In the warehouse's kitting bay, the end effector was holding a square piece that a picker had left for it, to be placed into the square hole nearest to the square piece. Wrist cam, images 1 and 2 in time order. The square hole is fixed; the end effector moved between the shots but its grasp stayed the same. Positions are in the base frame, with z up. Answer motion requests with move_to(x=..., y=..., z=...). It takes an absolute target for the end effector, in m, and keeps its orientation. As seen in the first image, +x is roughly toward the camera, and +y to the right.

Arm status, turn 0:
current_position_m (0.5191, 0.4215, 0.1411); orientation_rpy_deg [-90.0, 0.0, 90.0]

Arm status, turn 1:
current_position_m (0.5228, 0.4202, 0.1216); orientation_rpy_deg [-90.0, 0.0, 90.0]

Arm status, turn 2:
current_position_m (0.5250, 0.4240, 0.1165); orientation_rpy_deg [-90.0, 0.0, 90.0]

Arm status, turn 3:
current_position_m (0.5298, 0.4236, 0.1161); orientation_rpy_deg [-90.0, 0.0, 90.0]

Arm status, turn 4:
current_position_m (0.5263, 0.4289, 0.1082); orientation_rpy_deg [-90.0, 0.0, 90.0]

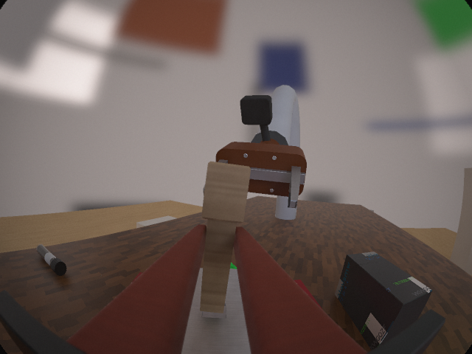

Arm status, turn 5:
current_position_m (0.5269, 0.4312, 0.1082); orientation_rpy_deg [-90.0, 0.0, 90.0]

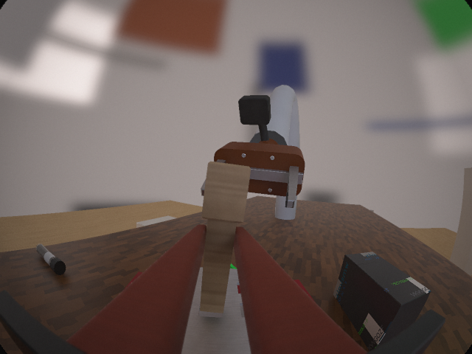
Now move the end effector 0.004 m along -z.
move_to(x=0.5269, y=0.4312, z=0.1042)
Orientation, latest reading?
[-90.0, 0.0, 90.0]
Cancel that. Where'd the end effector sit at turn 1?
(0.5228, 0.4202, 0.1216)
